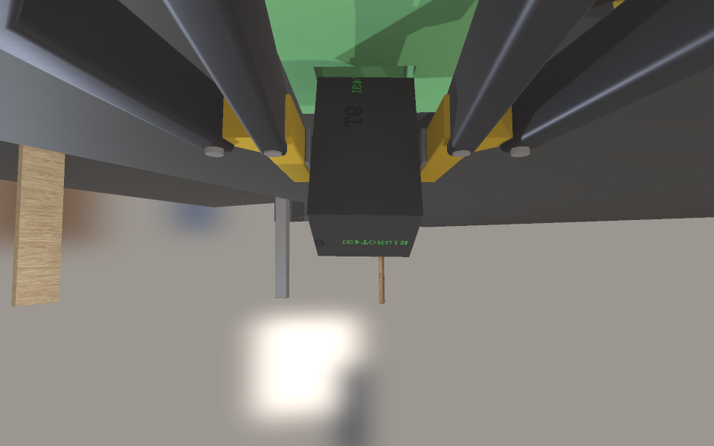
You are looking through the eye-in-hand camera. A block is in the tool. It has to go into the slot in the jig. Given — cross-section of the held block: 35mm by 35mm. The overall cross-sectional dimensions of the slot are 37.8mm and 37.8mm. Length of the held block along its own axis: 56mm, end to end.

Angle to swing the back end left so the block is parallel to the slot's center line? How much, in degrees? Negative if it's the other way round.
-1
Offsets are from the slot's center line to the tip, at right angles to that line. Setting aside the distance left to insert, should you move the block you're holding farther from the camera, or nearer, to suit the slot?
Farther
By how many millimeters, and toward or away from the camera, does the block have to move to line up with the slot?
3 mm away from the camera.
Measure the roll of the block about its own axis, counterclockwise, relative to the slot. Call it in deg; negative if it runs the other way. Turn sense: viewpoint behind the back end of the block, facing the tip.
0
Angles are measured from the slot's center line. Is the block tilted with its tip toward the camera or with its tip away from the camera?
It's tilted 22° with its tip away from the camera.
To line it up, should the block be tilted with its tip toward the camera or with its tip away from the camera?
Tilt it 22° with its tip toward the camera.
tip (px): (365, 110)
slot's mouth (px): (364, 88)
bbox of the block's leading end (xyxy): [317, 76, 414, 138]
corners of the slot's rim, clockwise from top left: (313, 66), (416, 65), (404, 105), (323, 105)
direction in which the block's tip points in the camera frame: [0.01, -0.90, 0.43]
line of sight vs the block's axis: 48°
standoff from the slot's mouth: 11 mm
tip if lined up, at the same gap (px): (364, 113)
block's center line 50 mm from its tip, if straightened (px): (366, 233)
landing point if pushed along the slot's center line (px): (364, 84)
